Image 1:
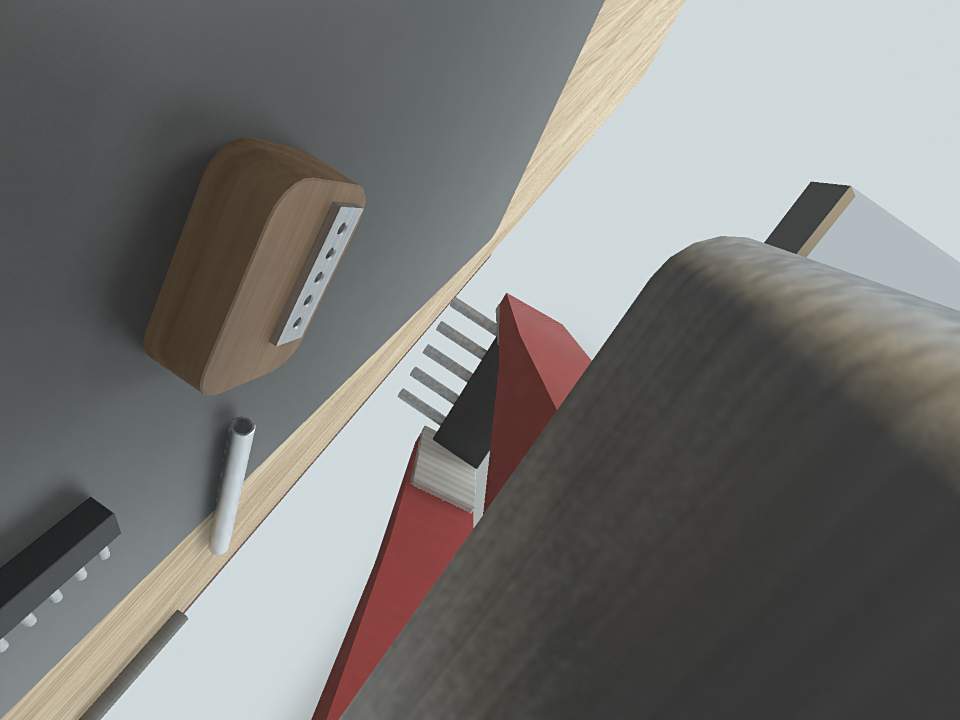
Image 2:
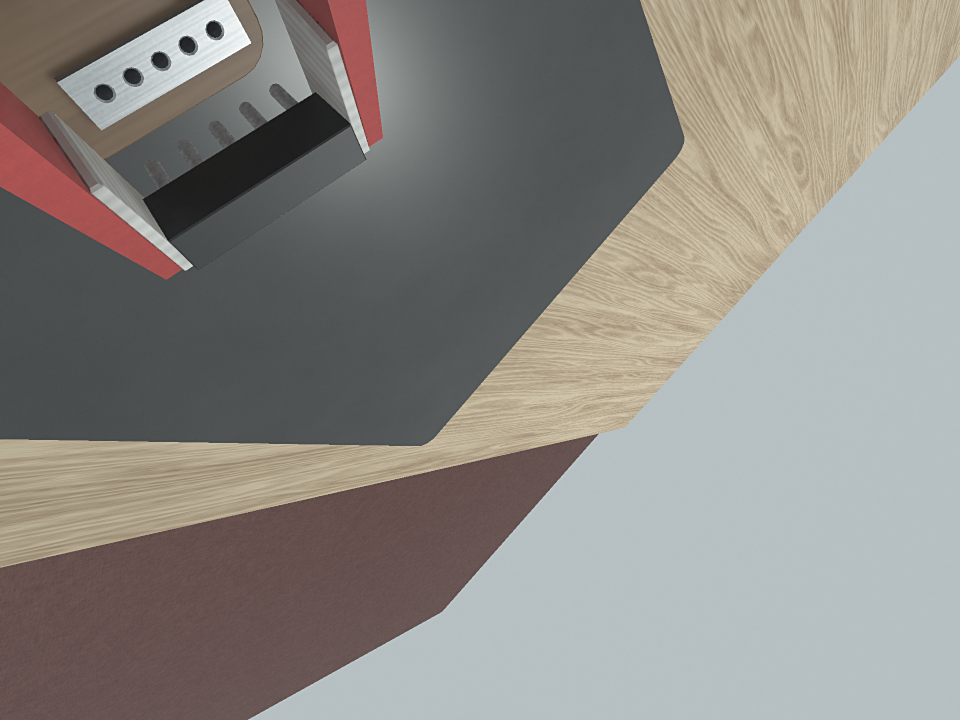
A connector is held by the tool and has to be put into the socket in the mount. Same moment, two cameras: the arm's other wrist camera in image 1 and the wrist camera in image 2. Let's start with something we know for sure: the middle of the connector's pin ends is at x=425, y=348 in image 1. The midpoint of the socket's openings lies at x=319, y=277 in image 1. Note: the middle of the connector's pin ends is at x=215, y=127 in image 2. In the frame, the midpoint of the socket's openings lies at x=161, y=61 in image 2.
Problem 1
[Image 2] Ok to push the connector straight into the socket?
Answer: Yes. It's lined up and straight, so guide it straight in.
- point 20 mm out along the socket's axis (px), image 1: x=375, y=315
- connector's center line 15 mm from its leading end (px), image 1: x=469, y=377
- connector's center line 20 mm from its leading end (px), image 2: x=251, y=170
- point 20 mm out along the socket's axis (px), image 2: x=188, y=94
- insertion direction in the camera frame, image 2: [-0.60, -0.66, 0.46]
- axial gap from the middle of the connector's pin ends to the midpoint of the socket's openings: 37.5 mm
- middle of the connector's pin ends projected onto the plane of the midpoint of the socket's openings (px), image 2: x=160, y=60
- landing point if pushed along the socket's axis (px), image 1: x=319, y=277
